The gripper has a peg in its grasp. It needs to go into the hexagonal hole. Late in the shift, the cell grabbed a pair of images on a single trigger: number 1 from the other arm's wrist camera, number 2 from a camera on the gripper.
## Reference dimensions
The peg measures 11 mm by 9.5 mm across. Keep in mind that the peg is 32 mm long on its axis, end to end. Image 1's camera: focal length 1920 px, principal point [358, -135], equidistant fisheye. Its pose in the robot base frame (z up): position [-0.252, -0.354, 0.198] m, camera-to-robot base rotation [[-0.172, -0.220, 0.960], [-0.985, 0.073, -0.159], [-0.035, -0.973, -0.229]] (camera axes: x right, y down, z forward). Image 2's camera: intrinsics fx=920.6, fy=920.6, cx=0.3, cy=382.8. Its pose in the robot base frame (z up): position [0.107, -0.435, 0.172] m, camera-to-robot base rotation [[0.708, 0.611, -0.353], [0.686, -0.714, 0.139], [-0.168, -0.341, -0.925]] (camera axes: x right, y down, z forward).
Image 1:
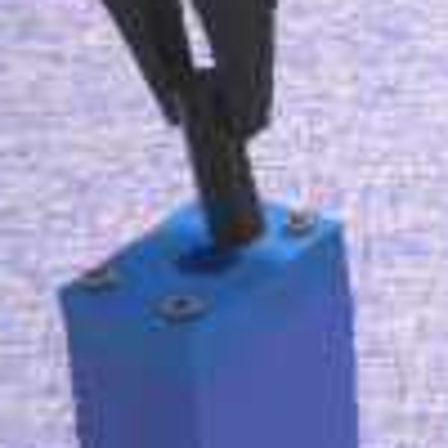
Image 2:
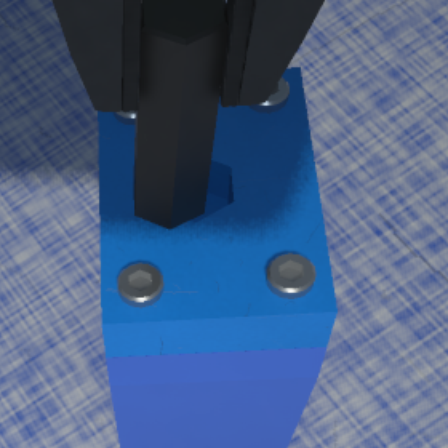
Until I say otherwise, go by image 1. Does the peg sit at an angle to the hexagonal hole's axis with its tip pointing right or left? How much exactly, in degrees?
5 degrees right
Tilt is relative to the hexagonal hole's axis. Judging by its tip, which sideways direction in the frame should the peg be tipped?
Left
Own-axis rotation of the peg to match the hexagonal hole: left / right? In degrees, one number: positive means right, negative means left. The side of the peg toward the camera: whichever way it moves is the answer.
0
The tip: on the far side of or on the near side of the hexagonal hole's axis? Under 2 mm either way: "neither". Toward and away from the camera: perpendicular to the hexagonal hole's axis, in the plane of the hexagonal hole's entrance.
neither
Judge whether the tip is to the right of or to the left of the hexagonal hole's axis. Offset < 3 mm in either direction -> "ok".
right
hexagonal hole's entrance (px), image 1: [207, 259]
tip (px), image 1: [238, 236]
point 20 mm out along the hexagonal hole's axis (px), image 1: [191, 162]
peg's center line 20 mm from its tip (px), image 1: [214, 138]
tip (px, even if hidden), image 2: [168, 201]
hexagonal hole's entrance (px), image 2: [193, 187]
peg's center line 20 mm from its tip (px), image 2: [176, 91]
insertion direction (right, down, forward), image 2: [0.16, 0.45, 0.88]
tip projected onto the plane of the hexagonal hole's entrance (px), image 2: [168, 216]
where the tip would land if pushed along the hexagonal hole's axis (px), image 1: [240, 252]
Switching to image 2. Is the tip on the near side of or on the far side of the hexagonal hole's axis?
near side
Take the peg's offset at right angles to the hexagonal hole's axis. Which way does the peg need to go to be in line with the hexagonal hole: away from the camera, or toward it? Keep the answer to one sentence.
It needs to go away from the camera.
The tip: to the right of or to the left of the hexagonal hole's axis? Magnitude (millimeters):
3 mm left
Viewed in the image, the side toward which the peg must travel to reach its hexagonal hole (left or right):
Right
